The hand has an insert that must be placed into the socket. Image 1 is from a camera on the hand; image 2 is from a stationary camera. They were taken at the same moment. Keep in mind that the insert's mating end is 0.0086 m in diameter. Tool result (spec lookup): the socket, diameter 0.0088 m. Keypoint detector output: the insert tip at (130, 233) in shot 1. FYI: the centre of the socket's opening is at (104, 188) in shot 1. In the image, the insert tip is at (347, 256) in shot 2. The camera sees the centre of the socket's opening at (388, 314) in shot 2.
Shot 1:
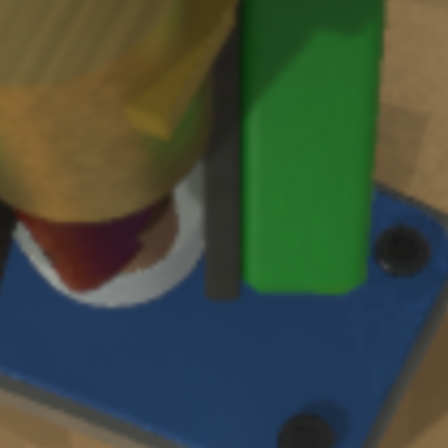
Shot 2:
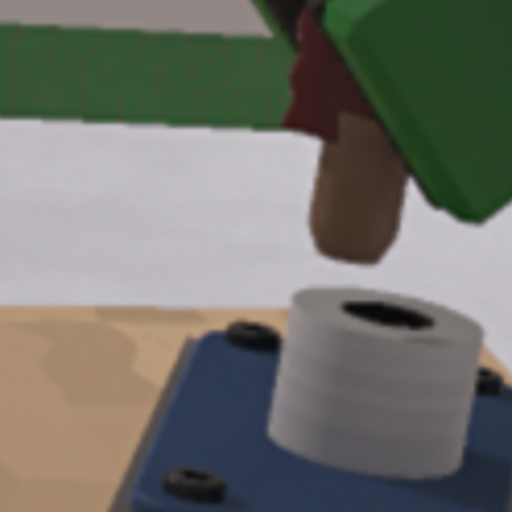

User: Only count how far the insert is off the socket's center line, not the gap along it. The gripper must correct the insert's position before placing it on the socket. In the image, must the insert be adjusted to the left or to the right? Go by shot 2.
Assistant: To the right
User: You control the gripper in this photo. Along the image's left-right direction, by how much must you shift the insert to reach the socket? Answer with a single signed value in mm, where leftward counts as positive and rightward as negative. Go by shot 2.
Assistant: -4.7 mm
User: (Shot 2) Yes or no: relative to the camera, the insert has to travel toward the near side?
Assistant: No
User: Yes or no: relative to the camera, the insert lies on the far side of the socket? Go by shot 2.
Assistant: No
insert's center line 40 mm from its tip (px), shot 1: (71, 65)
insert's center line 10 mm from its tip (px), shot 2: (366, 151)
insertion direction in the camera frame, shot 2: [-0.18, 0.93, 0.33]
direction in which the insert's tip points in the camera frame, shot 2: [-0.18, 0.93, 0.33]
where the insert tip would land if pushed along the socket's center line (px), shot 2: (336, 318)
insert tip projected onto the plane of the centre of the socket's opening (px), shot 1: (135, 249)
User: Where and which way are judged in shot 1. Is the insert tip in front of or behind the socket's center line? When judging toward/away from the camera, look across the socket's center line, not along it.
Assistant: in front
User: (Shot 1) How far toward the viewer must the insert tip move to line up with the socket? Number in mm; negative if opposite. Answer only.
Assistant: -6.9
